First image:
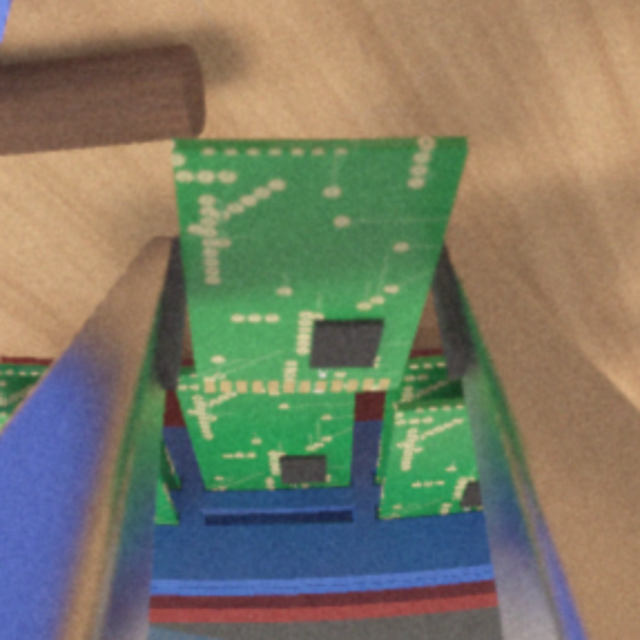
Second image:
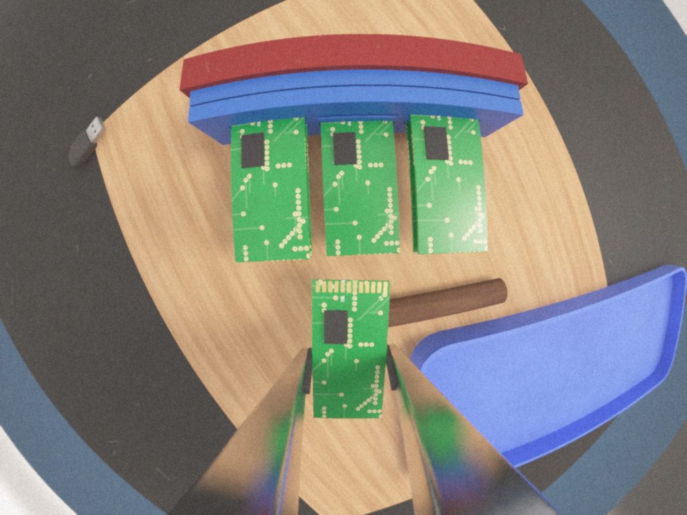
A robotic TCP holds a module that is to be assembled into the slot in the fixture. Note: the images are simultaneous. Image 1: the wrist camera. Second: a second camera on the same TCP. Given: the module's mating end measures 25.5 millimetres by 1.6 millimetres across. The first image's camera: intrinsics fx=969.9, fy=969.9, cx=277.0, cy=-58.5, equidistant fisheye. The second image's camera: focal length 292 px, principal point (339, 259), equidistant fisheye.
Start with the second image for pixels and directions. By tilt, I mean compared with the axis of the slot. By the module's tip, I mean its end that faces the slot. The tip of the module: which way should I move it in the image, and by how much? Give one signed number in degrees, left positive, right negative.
3.3°

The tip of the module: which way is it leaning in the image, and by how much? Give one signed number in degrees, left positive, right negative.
-3.3°

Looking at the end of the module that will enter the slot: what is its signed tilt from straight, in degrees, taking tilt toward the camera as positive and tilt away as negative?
-3.0°

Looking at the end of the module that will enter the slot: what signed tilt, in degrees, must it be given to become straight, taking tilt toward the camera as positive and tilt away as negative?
3.0°

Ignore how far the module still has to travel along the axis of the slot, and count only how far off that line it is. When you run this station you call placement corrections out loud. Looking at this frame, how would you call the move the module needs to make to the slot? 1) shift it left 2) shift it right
2
